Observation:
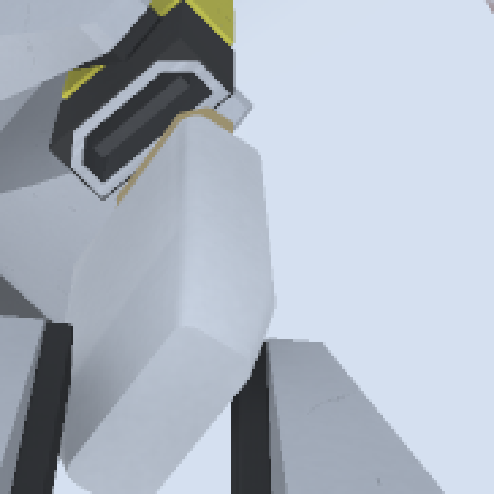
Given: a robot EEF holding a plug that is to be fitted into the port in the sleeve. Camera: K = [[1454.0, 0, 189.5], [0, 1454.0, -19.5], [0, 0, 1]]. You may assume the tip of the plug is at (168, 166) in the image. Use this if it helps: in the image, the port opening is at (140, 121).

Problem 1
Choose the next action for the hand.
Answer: Turn the plug 13° clockwise, as seen from its back end. Move the plug 0.30 cm left and 0.13 cm toward the camera. Then slide it straight in.
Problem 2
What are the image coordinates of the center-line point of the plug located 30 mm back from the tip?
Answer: (160, 354)
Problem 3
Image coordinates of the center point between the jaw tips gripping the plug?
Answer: (153, 362)
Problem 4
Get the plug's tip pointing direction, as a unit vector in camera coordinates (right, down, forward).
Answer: [0.00, -0.32, 0.95]
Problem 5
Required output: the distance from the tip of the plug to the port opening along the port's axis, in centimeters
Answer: 0.58 cm
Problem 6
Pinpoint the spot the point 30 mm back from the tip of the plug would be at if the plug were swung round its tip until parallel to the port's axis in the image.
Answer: (150, 365)
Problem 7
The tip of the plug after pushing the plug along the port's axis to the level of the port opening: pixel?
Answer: (170, 137)
